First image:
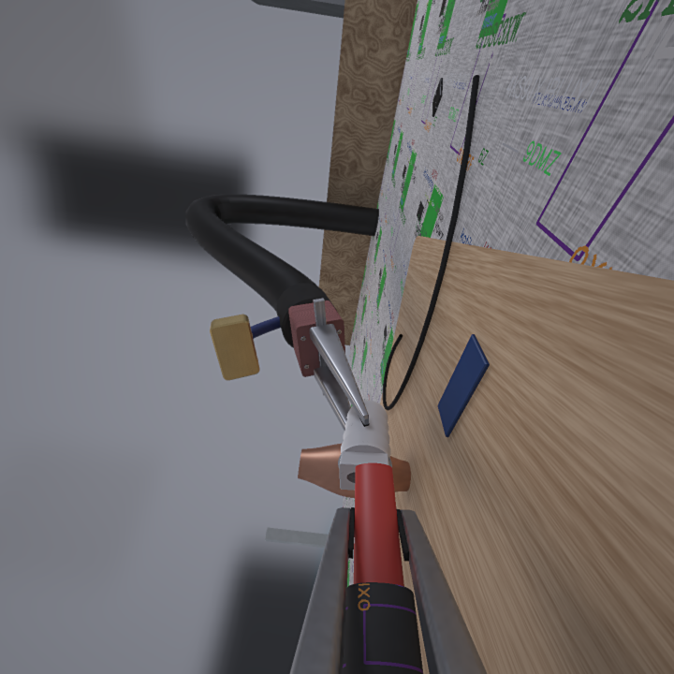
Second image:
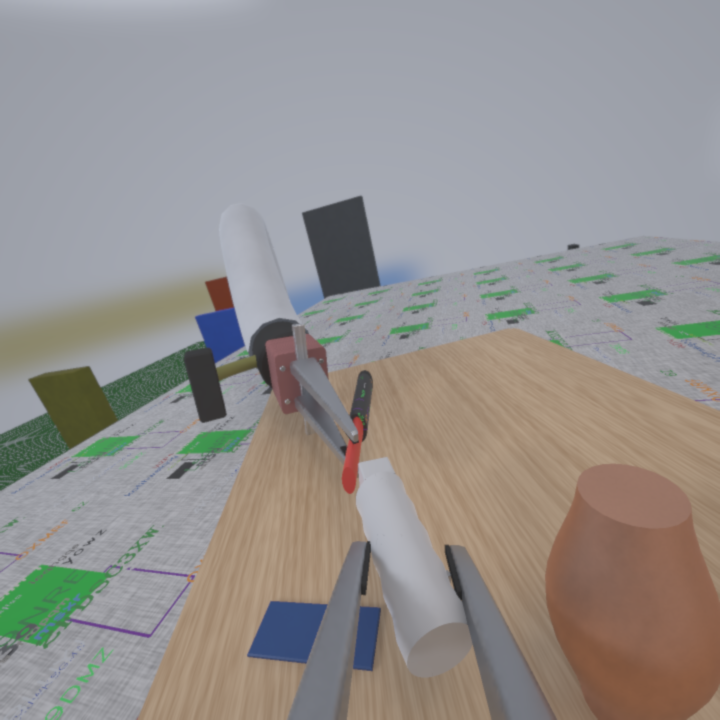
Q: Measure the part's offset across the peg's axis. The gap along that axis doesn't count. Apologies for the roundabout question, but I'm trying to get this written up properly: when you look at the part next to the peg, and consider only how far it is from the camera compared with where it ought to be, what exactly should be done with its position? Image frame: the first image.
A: Move it closer to the camera
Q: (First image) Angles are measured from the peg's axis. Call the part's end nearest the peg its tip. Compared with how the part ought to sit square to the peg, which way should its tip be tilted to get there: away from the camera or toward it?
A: Away from the camera
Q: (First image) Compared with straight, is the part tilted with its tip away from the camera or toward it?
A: It's tilted with its tip toward the camera.
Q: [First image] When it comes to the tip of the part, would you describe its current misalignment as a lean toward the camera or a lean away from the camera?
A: Toward
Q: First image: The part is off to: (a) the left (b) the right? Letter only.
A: a
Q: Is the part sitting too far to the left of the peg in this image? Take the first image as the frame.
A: Yes
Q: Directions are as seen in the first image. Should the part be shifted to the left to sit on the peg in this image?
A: No
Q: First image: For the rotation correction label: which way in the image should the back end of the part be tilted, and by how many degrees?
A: Left, 2.2°
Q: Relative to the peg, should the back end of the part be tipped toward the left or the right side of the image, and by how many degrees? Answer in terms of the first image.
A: Toward the left side, 2.2 degrees
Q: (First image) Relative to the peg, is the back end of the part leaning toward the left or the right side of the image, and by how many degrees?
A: Toward the right side, 2.2 degrees
